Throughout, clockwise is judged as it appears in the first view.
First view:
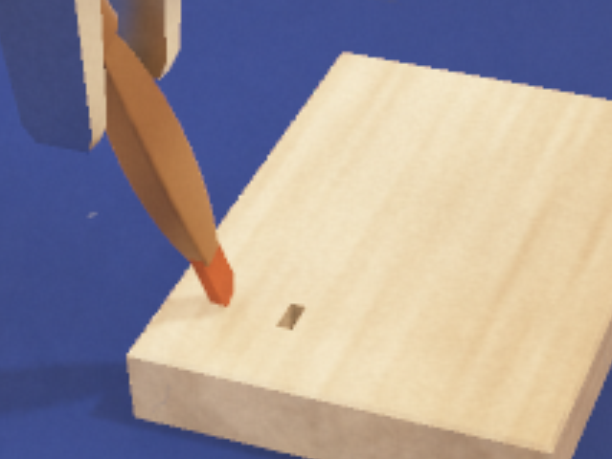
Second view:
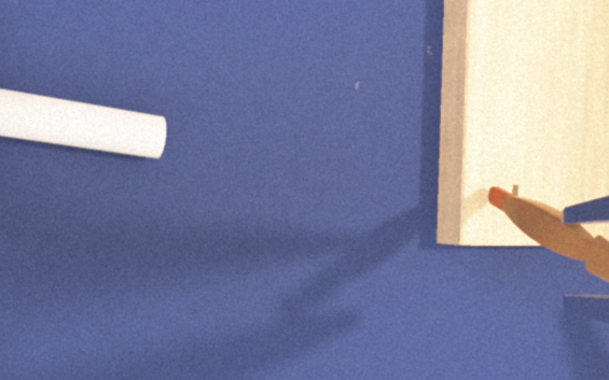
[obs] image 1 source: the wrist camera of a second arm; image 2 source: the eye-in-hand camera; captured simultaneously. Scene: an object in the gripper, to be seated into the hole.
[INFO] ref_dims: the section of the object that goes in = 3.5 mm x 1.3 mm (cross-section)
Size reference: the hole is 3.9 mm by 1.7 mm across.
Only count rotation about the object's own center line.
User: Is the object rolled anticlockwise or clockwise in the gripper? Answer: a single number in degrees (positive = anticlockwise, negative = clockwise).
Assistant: -2.0
